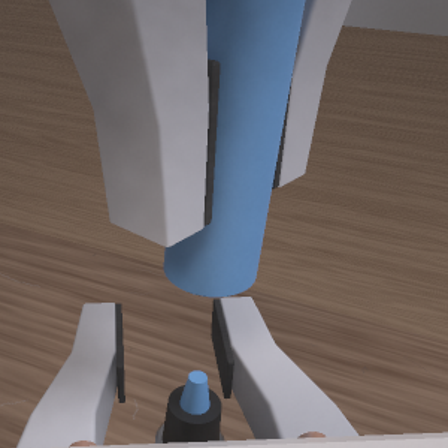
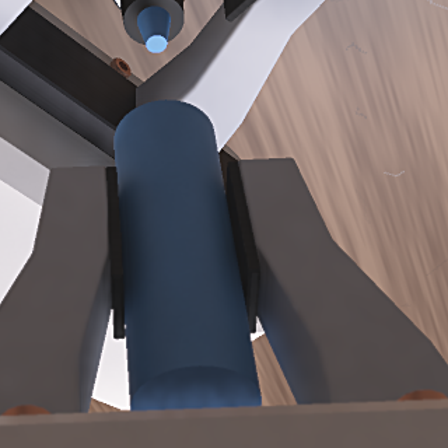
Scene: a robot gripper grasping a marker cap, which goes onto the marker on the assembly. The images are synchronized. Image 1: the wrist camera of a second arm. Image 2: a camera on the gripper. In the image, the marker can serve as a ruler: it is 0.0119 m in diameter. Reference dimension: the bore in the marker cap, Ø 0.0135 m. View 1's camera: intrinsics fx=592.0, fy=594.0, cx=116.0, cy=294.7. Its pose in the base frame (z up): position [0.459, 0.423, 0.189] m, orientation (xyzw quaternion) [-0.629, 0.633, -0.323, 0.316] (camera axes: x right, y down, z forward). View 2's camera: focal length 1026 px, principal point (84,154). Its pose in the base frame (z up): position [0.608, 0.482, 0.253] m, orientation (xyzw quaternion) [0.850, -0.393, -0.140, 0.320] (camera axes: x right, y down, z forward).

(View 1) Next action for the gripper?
It's lined up and straight, so push it straight on.
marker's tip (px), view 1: (197,377)
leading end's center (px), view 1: (209,271)
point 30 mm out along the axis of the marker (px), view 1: (214,243)
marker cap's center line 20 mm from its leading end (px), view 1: (223,158)
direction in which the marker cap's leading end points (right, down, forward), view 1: [-0.01, 0.81, 0.59]
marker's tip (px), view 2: (156,44)
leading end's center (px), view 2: (164,138)
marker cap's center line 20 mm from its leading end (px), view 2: (175,231)
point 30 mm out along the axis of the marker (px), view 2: (170,160)
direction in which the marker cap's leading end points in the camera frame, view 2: [-0.02, -0.65, 0.76]
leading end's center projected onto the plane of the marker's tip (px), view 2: (153,44)
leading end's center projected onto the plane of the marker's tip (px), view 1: (196,378)
